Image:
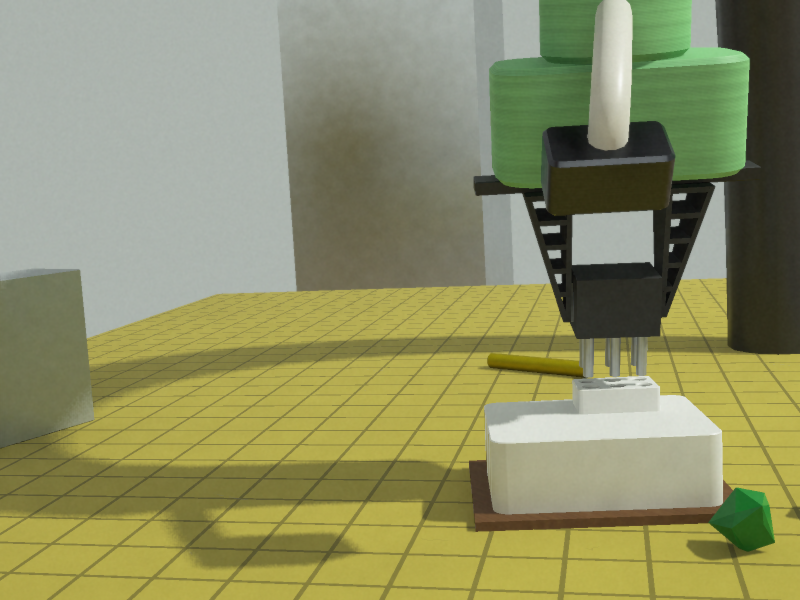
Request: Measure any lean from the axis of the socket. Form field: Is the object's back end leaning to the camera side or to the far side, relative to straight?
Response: The back end leans 10° to the camera side.
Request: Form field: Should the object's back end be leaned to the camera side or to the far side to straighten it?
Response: The back end should be leaned 10° to the far side.
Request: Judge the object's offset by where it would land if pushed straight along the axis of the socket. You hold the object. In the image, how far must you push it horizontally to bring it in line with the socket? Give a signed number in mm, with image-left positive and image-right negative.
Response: -0.9 mm
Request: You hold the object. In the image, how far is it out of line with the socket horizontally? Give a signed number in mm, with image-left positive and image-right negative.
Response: +0.9 mm
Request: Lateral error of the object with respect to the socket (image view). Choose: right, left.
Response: Left
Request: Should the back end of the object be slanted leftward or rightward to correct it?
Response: It should be slanted leftward.
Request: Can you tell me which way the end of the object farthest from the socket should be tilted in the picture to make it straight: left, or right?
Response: Left
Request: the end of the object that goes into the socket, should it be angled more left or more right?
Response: right
